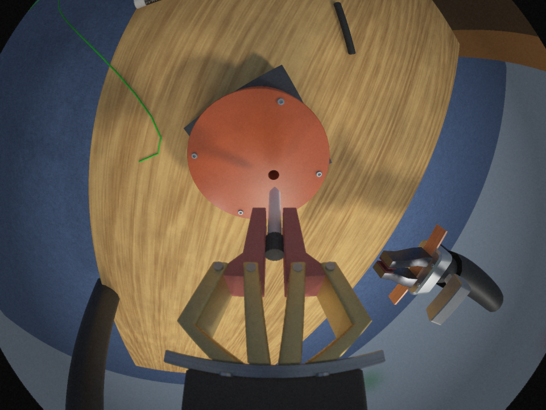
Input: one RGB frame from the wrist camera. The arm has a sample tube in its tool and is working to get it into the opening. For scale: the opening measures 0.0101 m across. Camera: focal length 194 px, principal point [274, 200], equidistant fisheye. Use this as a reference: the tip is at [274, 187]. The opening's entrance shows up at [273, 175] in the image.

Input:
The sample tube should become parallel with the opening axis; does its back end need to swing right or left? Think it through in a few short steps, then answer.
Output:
Tip at [274, 187]
50 mm back along its center line: [274, 231]
If it were straight, that would be at [277, 230]
The difference has a component of 3.2 px left
At about 1.62 px/mm, that's 3.2 / 1.62 = 2.0 mm
Its back end leans asin(2.0 / 50) = 2° that way, so its tip points right
Final answer: Right
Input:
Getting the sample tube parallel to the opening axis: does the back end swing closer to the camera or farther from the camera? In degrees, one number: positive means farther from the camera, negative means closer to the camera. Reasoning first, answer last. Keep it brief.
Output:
Tip at [274, 187]
50 mm back along its center line: [274, 231]
If it were straight, that would be at [277, 230]
The difference has a component of 1.2 px farther from the camera
At about 1.16 px/mm, that's 1.2 / 1.16 = 1.0 mm
Its back end leans asin(1.0 / 50) = 1° that way, so its tip points closer to the camera
Final answer: -1
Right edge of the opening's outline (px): [279, 174]
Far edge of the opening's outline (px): [274, 179]
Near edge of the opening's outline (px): [273, 170]
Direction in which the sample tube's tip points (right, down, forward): [0.00, -0.60, 0.80]
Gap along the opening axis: 19.2 mm
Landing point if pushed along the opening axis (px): [273, 176]
